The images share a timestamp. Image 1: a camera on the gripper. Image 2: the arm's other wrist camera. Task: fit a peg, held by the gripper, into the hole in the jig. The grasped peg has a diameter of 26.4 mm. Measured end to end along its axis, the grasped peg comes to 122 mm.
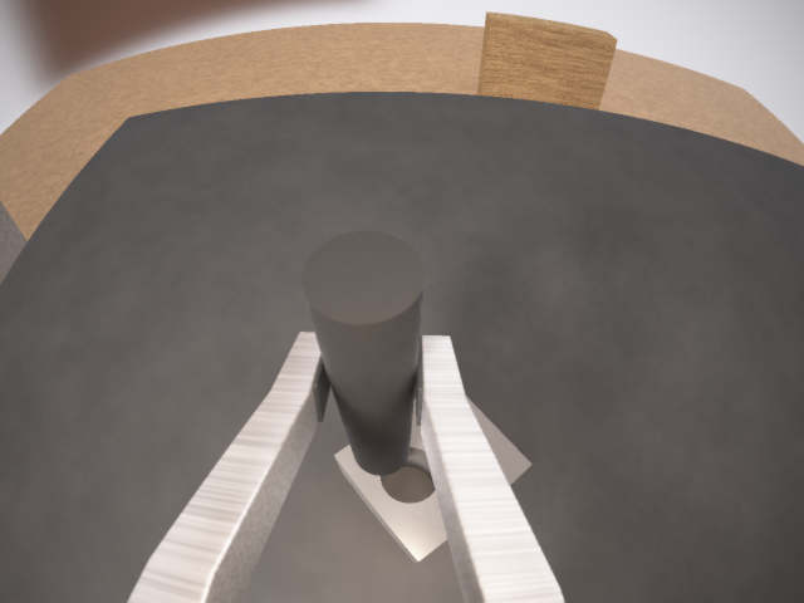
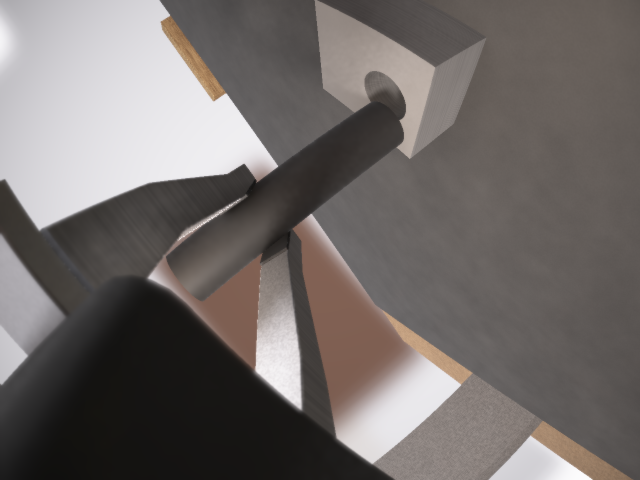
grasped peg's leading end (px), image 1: (381, 448)
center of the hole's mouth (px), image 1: (409, 474)
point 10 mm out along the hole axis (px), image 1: (410, 469)
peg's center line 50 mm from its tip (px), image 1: (376, 407)
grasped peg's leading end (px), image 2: (384, 123)
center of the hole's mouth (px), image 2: (384, 96)
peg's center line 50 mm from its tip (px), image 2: (308, 179)
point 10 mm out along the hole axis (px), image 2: (369, 106)
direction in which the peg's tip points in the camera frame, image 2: [0.76, -0.62, 0.17]
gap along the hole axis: 0.2 mm
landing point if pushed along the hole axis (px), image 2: (385, 123)
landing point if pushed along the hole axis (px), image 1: (381, 448)
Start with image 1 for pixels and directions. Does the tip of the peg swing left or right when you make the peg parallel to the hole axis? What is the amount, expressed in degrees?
0°
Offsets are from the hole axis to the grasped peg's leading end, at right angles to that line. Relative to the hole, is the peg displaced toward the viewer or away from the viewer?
Away from the viewer
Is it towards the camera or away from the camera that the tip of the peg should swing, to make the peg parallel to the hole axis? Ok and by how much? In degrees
0°
